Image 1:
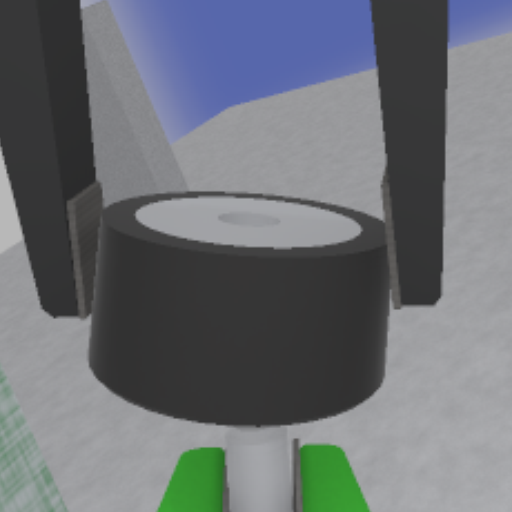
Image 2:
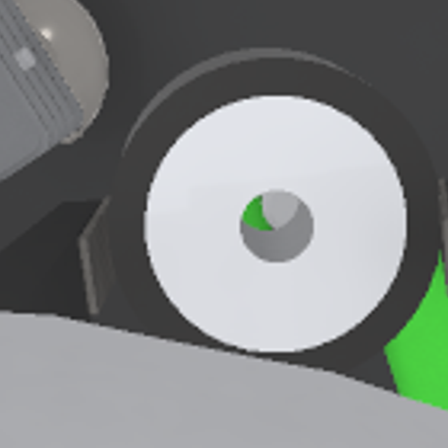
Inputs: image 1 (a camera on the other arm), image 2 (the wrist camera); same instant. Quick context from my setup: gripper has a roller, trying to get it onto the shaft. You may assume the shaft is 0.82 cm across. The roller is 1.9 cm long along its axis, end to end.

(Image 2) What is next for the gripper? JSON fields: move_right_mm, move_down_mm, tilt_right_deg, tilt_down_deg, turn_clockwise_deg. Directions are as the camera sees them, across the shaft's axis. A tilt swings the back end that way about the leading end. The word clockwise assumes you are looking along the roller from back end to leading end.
{"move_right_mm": 2.6, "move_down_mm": 2.3, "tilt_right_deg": -9, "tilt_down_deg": 0, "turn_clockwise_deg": 0}
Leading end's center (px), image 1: (237, 362)
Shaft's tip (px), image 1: (255, 421)
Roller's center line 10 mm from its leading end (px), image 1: (243, 287)
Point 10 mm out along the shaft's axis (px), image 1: (249, 342)
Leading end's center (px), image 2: (266, 198)
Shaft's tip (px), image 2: (290, 205)
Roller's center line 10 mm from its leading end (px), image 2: (271, 212)
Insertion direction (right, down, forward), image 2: [-0.07, -0.04, 1.00]
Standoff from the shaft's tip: 6.7 mm
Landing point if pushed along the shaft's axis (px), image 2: (270, 189)
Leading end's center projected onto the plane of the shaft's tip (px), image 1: (241, 414)
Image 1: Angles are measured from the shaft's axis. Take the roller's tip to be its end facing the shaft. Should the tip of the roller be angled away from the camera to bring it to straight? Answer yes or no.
no
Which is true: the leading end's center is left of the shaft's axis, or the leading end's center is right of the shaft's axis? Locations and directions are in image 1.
Left
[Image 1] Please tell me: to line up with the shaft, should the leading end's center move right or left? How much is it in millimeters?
1.8 mm right
